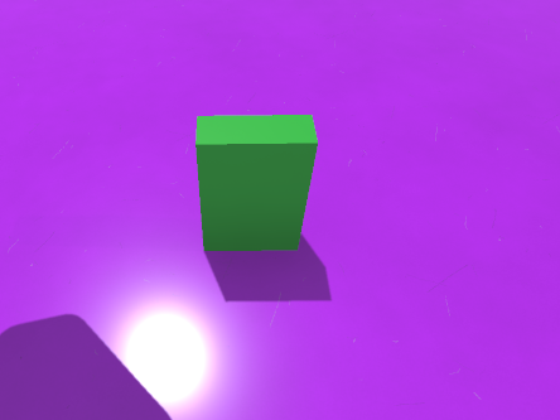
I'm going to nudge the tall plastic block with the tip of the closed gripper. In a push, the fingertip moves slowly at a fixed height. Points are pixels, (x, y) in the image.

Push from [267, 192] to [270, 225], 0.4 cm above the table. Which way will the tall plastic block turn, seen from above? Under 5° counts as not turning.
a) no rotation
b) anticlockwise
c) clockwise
c
